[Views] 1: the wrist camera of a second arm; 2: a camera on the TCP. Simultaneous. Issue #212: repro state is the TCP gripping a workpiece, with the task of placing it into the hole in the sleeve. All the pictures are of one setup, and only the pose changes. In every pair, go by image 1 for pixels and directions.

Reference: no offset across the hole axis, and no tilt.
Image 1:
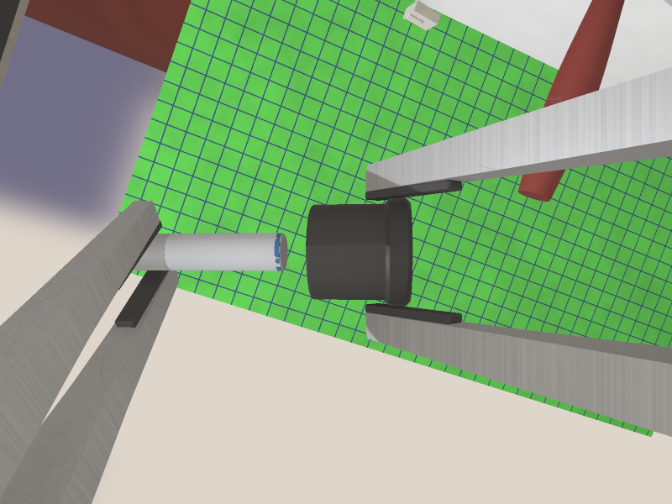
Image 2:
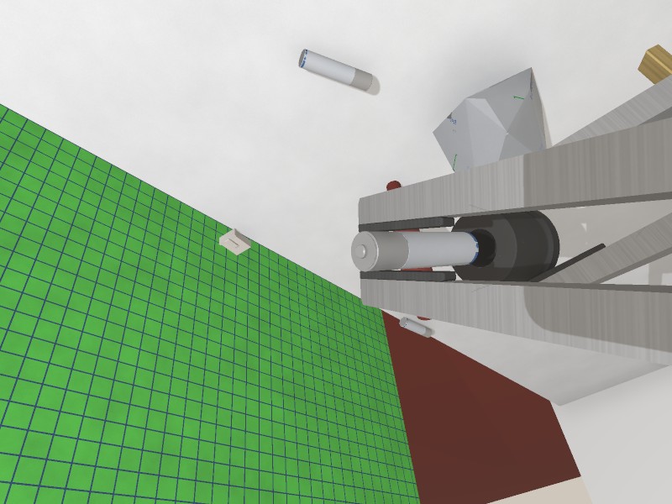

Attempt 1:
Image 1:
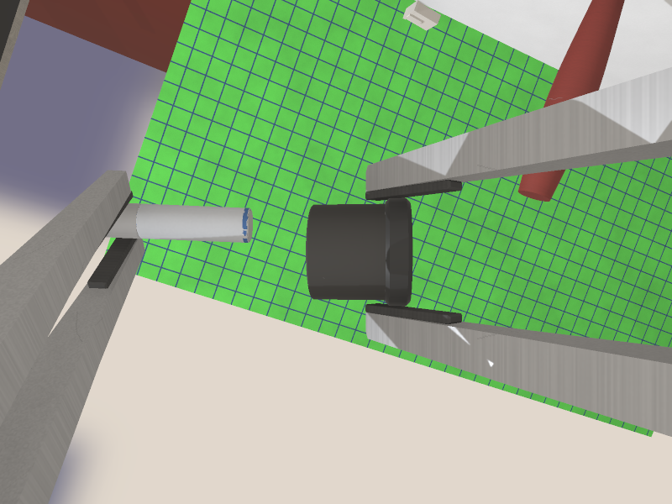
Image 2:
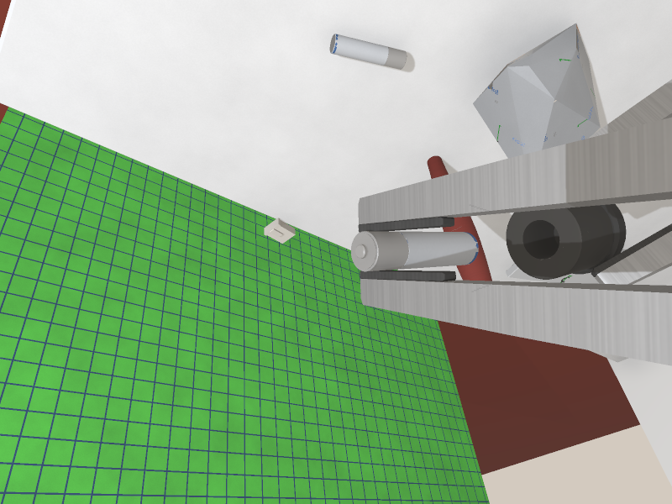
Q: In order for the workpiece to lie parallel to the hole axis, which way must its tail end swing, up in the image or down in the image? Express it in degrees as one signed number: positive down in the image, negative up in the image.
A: 2

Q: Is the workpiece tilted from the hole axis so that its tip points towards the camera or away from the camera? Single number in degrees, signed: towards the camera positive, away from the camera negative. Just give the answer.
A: -7

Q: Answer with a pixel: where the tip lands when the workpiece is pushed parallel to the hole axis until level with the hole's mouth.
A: [318, 225]

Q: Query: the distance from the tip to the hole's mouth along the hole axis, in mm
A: 20.6

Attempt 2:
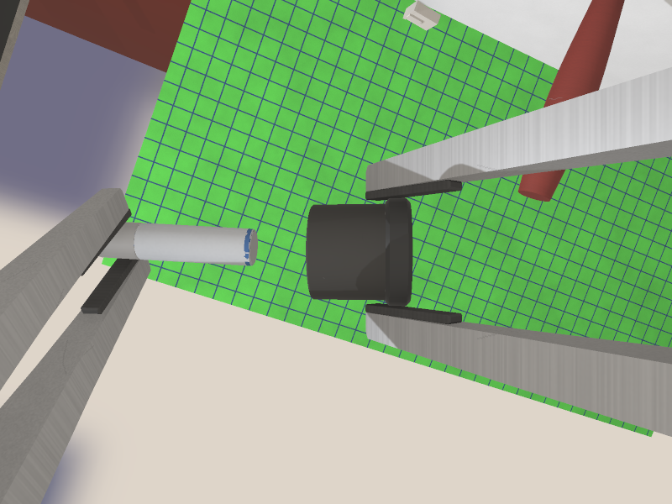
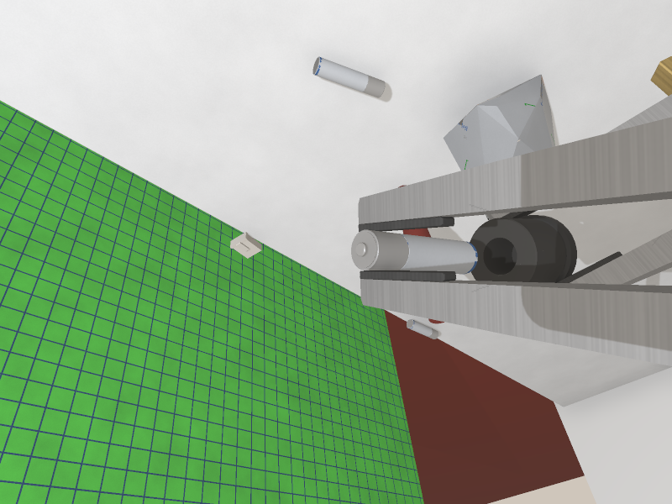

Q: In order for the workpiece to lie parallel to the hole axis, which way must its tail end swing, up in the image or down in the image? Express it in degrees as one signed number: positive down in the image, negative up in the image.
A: 3

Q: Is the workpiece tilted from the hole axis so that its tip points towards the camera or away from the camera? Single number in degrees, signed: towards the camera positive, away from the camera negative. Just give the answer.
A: -3

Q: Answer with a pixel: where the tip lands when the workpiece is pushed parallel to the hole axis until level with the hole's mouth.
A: [314, 247]

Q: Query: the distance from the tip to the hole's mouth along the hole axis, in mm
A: 17.1

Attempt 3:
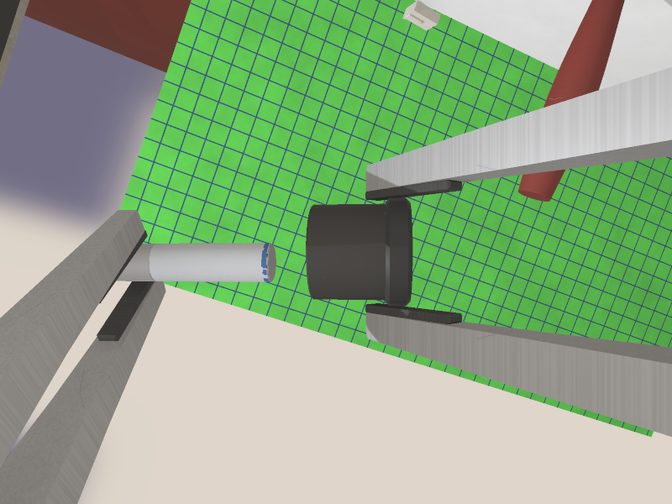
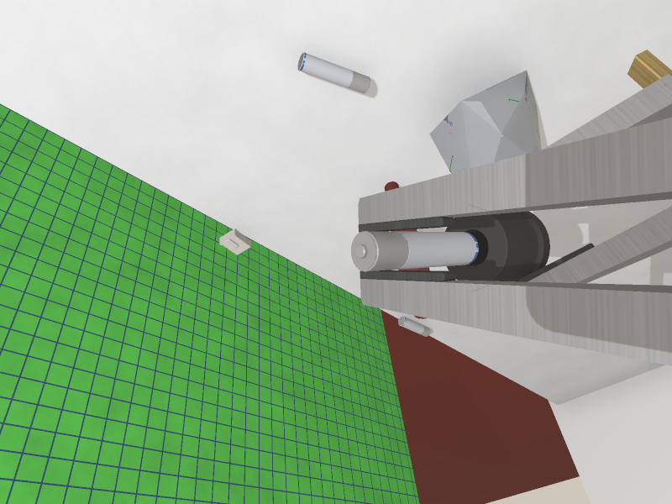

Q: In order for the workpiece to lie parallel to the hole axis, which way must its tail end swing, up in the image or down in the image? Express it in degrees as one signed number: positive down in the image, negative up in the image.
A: 0

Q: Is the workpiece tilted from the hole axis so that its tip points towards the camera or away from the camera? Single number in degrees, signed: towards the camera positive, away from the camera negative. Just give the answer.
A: 0

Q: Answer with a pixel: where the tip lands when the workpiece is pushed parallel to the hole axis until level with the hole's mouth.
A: [311, 262]

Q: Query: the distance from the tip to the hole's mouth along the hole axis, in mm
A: 10.6

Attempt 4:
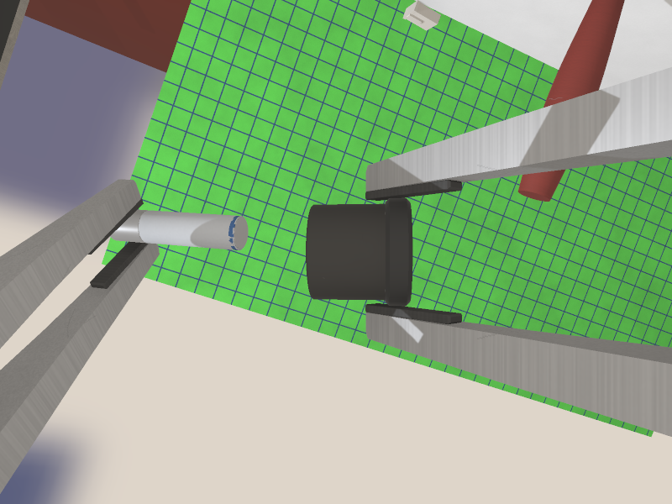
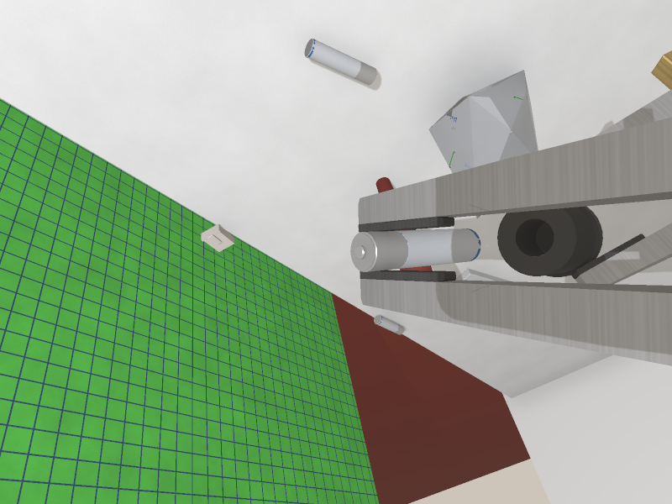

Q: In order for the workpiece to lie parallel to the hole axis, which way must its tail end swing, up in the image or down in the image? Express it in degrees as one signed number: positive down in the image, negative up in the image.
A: 4

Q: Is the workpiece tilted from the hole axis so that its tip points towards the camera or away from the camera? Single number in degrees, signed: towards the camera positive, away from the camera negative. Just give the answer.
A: 8

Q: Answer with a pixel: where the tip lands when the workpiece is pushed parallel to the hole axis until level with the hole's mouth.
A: [318, 232]

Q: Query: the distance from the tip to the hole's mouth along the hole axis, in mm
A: 23.5

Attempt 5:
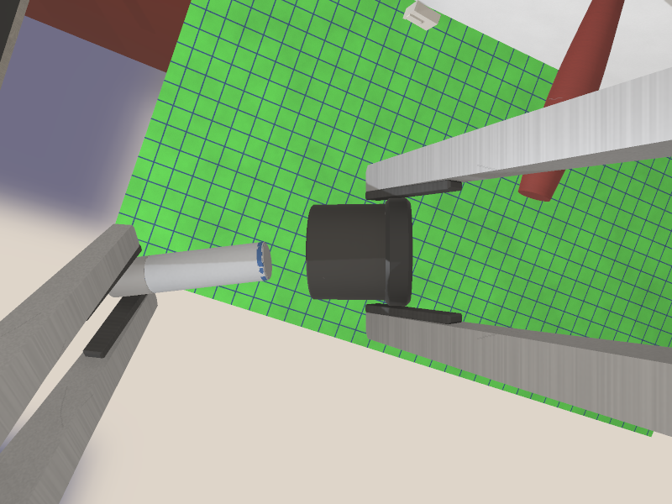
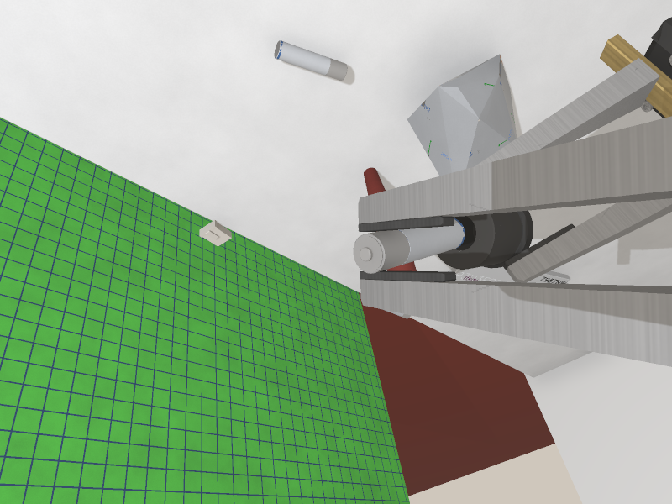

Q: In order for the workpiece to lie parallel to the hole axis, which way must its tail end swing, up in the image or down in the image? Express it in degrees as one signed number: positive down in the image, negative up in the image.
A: -7

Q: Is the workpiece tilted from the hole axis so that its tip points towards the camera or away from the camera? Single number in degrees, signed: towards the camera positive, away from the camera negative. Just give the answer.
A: -1

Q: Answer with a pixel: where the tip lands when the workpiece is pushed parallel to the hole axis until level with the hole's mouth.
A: [311, 260]

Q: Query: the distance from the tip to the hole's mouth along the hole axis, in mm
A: 11.9
